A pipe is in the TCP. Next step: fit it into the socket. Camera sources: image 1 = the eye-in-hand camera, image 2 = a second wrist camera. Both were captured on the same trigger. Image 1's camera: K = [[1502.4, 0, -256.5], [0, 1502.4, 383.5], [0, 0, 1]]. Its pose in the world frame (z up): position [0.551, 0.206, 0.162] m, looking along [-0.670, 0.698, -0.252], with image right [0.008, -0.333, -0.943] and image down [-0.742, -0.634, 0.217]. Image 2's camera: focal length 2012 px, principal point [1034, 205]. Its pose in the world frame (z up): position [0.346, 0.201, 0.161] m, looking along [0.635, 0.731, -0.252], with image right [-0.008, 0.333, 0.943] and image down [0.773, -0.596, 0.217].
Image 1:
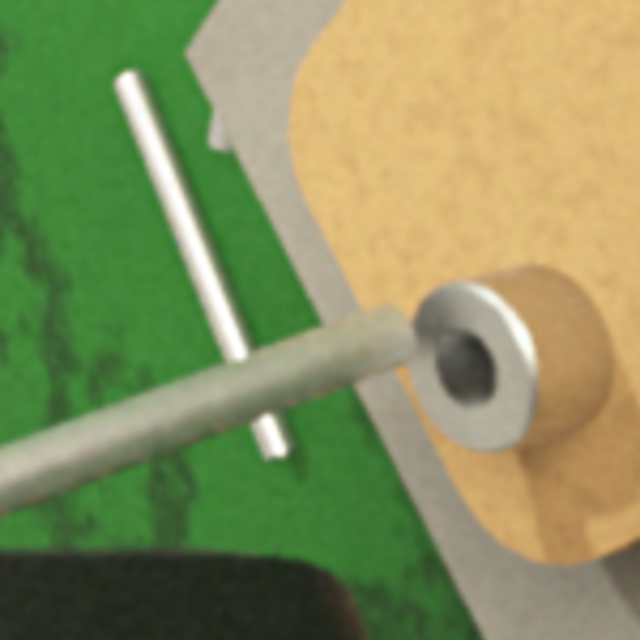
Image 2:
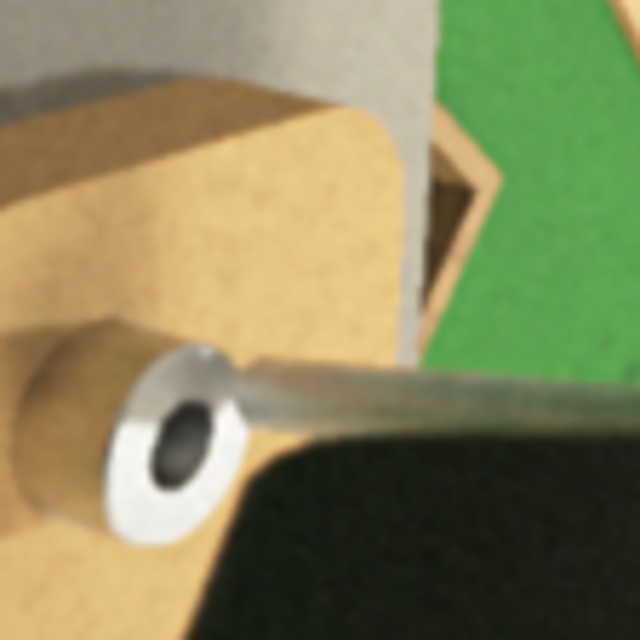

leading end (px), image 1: [396, 333]
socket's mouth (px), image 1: [465, 368]
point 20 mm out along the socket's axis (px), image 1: [280, 417]
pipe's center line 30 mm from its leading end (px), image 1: [108, 441]
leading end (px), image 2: [260, 393]
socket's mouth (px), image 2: [182, 446]
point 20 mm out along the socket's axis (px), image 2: [406, 512]
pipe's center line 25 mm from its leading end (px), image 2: [527, 417]
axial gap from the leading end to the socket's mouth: 2 mm
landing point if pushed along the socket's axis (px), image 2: [234, 385]
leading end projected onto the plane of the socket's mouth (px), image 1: [417, 328]
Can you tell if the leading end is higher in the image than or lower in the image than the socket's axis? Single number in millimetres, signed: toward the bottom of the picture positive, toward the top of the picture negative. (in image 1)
-5
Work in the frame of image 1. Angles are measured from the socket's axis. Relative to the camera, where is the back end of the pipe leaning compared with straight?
Away from the camera
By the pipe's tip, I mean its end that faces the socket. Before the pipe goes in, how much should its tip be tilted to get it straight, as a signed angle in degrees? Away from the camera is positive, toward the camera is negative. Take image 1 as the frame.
+9.8°
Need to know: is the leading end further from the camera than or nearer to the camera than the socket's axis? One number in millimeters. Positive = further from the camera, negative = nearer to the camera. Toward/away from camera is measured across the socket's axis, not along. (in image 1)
+5
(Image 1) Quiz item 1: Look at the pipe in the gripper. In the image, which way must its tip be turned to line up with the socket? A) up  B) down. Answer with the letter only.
B
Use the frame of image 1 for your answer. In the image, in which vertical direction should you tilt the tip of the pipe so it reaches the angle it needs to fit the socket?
Down
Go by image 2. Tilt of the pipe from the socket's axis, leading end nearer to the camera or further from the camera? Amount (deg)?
further, 8.2°
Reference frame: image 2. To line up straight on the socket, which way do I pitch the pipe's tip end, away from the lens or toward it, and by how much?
Toward the lens, 8.2°
